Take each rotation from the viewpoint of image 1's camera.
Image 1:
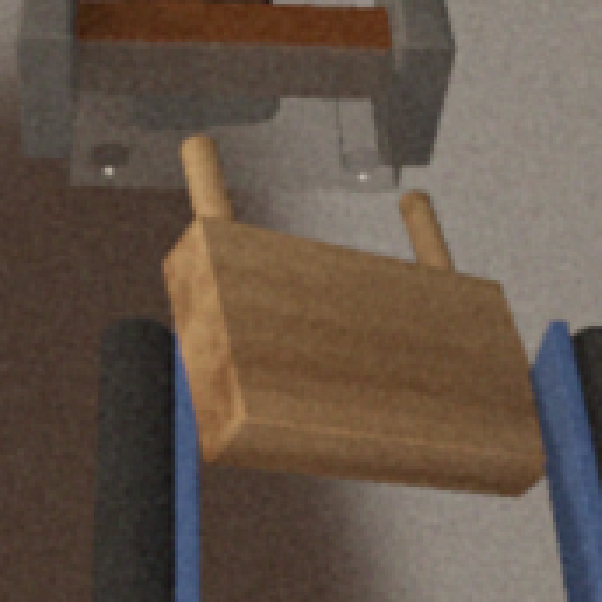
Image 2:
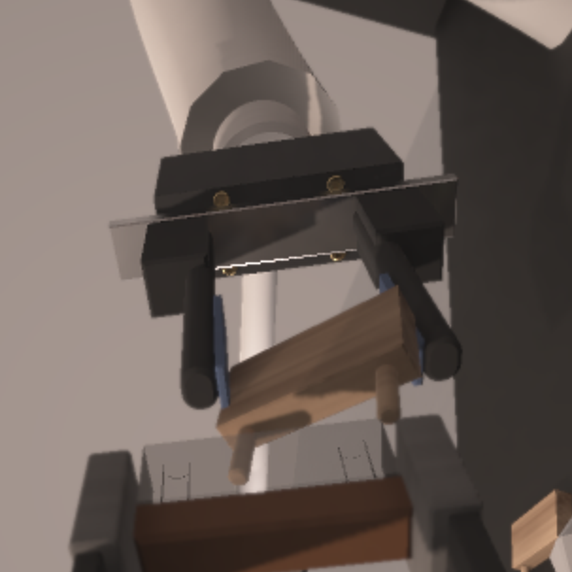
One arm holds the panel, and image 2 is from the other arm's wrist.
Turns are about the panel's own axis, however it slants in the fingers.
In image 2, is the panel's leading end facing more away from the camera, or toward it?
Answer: Toward

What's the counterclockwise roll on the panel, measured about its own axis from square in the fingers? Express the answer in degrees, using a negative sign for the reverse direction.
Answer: -26

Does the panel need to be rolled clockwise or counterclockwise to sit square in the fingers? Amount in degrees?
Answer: 26° counterclockwise
